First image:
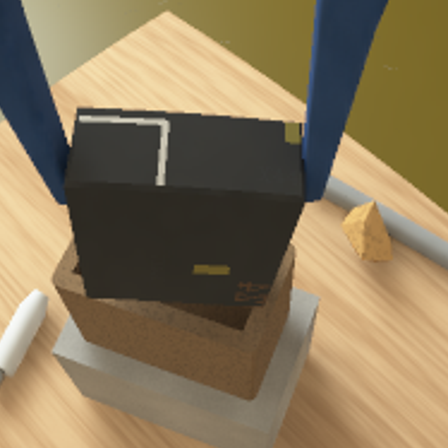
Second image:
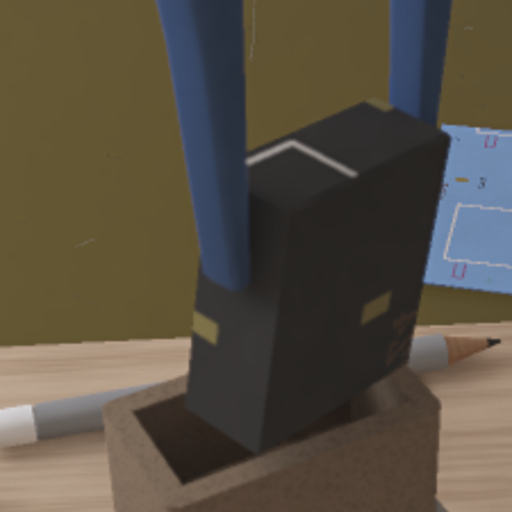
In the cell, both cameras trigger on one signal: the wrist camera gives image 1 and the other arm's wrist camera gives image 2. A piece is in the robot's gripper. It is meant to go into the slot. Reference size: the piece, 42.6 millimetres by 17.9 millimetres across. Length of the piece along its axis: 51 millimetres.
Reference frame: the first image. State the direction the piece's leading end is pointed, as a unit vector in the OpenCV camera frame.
[-0.14, 0.30, 0.94]

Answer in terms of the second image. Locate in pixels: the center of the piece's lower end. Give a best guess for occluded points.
(299, 388)

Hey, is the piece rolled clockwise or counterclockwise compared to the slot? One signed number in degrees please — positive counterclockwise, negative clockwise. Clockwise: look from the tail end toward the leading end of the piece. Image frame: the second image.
+20

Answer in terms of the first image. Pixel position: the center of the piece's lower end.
(176, 269)

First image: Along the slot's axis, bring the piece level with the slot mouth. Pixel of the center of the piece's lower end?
(179, 281)

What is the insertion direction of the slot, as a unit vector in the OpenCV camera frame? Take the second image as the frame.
[0.03, 0.78, 0.63]

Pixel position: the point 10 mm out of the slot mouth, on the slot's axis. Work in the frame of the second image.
(269, 365)

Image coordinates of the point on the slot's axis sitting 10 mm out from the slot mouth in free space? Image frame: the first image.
(167, 242)

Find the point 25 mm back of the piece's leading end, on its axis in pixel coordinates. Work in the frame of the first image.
(181, 219)

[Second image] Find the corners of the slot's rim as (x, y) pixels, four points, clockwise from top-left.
(131, 411), (351, 334), (411, 400), (182, 485)

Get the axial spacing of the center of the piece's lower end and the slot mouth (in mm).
6.1

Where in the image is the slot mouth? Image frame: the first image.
(172, 263)

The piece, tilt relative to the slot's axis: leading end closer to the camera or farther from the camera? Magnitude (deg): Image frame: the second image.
4 degrees closer

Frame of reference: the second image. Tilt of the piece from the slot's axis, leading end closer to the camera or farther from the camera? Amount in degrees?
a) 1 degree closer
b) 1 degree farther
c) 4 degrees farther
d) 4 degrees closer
d

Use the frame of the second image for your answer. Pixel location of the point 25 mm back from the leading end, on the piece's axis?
(316, 275)

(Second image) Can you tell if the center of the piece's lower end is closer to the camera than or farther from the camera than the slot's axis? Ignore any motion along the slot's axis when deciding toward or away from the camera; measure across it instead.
closer

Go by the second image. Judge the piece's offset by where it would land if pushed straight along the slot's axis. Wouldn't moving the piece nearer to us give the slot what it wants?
No

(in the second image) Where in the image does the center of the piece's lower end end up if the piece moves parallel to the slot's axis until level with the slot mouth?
(299, 412)

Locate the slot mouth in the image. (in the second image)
(271, 406)

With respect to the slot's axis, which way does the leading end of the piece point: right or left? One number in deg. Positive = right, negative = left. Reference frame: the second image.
-8

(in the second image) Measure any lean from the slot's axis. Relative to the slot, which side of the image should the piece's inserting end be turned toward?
Right
